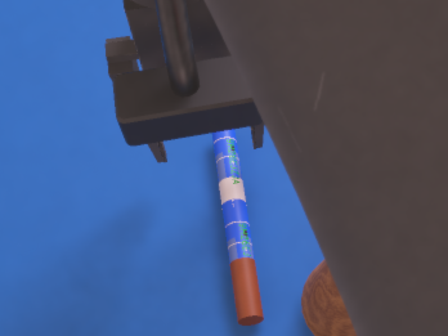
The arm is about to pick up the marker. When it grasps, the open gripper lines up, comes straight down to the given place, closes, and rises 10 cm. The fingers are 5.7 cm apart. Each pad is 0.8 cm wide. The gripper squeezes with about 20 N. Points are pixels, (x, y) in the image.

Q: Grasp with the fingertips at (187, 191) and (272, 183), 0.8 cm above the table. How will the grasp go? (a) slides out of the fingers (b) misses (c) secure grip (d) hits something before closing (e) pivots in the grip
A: c
